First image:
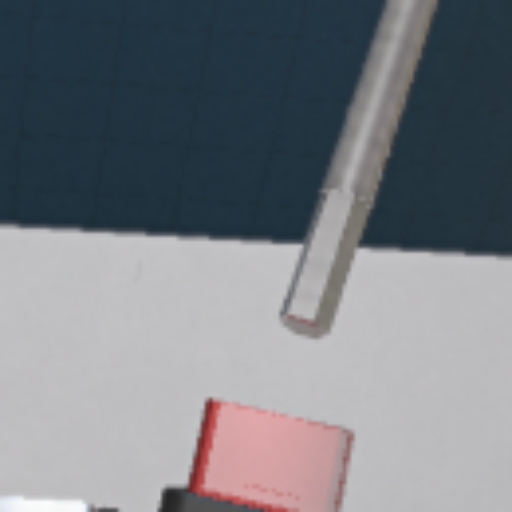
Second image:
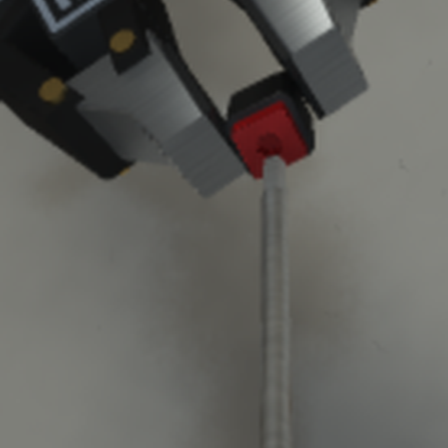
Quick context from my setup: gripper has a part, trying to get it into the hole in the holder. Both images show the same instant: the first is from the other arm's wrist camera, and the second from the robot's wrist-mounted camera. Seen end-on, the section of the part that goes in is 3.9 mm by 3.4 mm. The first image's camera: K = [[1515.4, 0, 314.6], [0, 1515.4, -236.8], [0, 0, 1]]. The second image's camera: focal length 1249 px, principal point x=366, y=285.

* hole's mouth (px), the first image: x=282, y=415
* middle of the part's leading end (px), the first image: x=302, y=329
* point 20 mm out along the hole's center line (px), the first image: x=340, y=126
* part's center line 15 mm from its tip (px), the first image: x=365, y=141
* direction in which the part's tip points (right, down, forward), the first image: [-0.32, 0.74, -0.59]
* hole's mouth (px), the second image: x=269, y=144
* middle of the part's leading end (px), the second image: x=274, y=165
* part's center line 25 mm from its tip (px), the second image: x=274, y=252
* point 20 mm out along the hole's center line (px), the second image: x=267, y=178
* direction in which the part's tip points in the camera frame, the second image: [-0.06, -0.59, 0.81]
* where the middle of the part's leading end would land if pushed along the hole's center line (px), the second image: x=274, y=155
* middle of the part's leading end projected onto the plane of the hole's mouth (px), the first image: x=285, y=416
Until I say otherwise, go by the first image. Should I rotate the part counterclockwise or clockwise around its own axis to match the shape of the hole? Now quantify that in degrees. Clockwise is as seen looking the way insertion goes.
Can't tell exactly from this view: somewhere between 10 degrees clockwise and 22 degrees counterclockwise. I'd look again from closer, or from another side.
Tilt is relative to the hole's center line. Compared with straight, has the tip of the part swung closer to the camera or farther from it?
closer
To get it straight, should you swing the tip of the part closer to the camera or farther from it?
farther
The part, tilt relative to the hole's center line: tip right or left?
left
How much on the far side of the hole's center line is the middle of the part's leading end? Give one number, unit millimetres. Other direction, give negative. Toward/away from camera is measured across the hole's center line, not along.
+2
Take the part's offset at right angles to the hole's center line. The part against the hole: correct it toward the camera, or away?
toward the camera
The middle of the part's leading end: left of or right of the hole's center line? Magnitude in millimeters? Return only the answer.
0 mm
